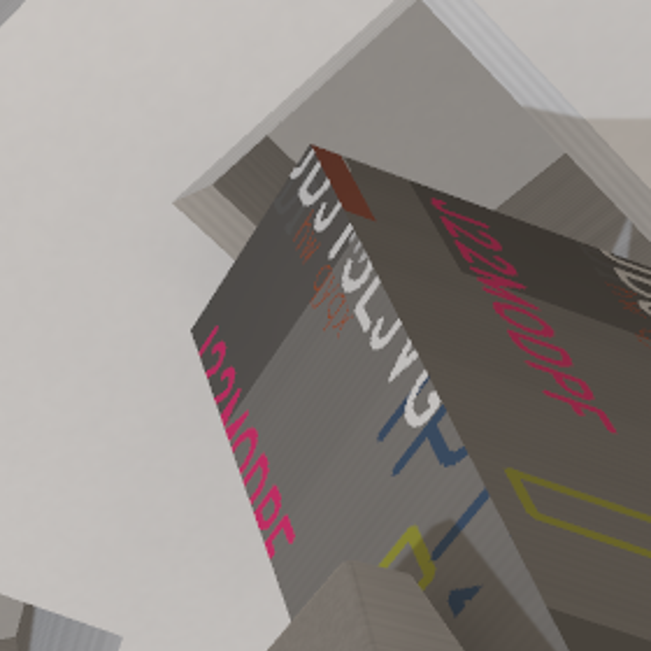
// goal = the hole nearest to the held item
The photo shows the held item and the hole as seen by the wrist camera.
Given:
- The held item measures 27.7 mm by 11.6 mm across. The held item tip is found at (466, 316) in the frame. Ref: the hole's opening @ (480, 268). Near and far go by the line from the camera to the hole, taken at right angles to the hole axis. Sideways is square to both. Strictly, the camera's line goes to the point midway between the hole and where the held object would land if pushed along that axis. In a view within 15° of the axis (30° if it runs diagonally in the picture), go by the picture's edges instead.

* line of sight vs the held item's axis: 35 deg
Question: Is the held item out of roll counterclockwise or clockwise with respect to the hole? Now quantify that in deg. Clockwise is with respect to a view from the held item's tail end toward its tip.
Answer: 20 deg counterclockwise
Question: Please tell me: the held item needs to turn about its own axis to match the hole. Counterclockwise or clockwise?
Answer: clockwise
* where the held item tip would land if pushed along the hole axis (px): (452, 291)
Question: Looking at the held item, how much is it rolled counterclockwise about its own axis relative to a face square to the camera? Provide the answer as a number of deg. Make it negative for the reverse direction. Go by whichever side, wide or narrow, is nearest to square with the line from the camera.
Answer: +32
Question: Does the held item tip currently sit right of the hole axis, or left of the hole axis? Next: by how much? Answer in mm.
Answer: 1.8 mm left
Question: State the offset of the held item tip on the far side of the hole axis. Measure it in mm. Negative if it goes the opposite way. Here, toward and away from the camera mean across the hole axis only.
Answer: +0.3
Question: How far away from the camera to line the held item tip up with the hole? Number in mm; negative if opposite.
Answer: -0.3
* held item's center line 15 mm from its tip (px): (549, 463)
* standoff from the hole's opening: 3.0 mm
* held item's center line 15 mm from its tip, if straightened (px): (549, 463)
